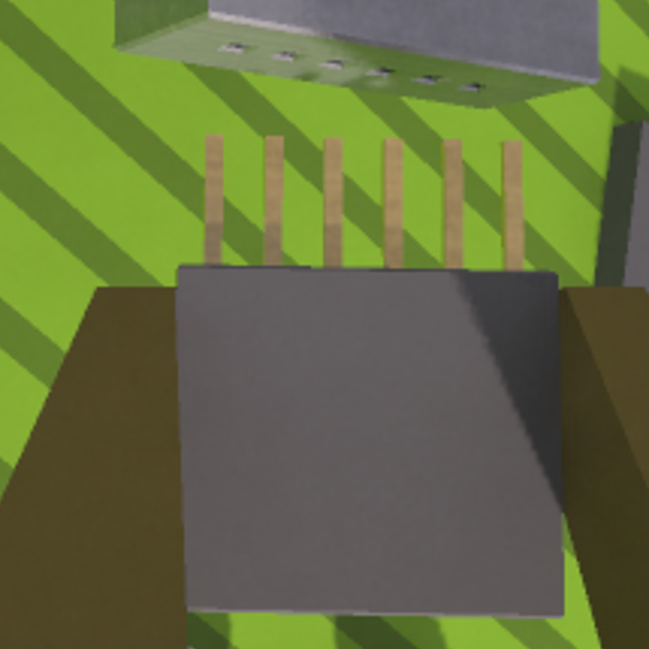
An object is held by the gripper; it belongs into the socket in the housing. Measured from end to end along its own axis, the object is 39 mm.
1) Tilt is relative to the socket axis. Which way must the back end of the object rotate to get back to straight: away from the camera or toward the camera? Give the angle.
Toward the camera, 2°
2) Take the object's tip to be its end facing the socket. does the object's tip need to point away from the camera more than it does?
yes
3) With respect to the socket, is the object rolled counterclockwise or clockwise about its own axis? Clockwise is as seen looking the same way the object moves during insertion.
Counterclockwise
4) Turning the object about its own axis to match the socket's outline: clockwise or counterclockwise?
Clockwise
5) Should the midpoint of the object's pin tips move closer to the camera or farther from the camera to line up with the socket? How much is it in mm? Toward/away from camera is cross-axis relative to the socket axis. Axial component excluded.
0.1 mm farther
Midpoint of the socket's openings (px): (362, 68)
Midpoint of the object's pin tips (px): (362, 138)
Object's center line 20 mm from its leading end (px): (363, 375)
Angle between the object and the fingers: 50 degrees
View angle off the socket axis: 77 degrees
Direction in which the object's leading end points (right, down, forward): [0.02, -0.99, 0.15]
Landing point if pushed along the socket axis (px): (363, 68)
